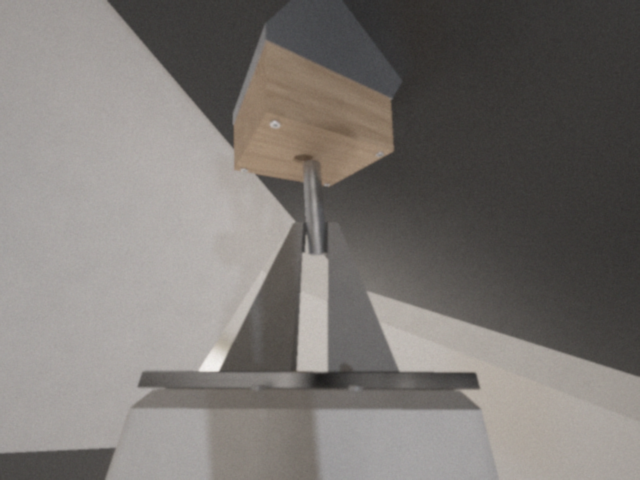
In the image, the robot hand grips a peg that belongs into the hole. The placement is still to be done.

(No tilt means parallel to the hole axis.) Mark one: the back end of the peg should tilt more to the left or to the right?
left
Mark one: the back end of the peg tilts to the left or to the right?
right
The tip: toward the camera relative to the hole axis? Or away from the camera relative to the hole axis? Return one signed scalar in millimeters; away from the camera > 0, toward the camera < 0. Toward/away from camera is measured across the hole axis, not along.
-4
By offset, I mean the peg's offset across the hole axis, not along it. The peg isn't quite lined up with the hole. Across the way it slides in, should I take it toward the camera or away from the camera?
away
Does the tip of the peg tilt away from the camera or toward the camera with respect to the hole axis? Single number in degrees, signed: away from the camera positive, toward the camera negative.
-0.8
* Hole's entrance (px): (304,159)
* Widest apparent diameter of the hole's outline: 18 px
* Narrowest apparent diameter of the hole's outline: 8 px
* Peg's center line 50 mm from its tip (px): (317,248)
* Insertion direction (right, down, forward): [-0.03, -0.99, 0.10]
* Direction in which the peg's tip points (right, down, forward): [-0.07, -0.99, 0.08]
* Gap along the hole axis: 4 mm
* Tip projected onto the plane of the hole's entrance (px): (311,156)
